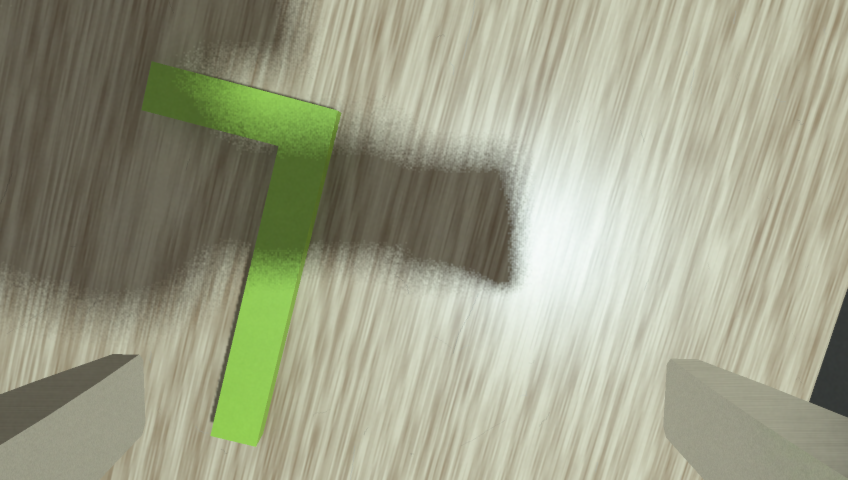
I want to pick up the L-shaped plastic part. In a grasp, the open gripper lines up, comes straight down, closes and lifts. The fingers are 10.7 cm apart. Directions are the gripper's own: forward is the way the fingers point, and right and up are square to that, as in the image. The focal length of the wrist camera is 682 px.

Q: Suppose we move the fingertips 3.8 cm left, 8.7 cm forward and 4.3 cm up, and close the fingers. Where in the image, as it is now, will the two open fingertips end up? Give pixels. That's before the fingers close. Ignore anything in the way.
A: (123, 171) and (456, 176)

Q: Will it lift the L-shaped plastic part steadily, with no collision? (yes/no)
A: no

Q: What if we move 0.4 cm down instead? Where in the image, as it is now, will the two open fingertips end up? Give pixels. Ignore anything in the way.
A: (145, 412) and (663, 415)

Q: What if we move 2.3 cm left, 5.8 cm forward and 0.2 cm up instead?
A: (140, 317) and (512, 321)
